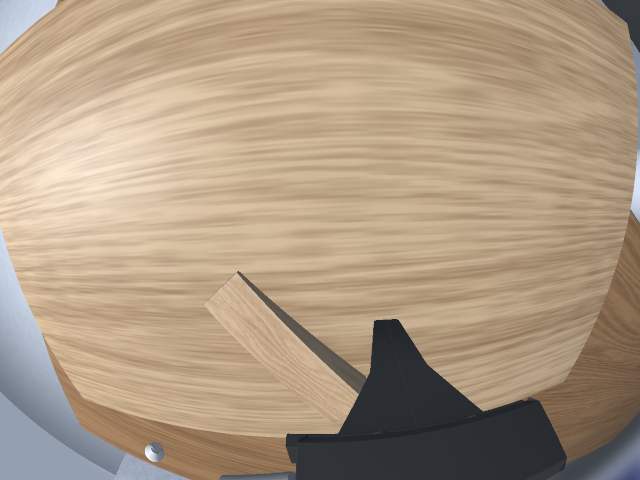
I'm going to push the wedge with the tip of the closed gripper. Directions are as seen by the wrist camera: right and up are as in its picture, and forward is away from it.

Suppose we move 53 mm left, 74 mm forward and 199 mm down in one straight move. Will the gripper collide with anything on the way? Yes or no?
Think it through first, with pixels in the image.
Path of the gripper's tip: [385, 322] to [304, 473]
Height above the table: 15 mm to 15 mm
After 43 mm, a finger hits the wedge at [349, 386].
Answer: Yes
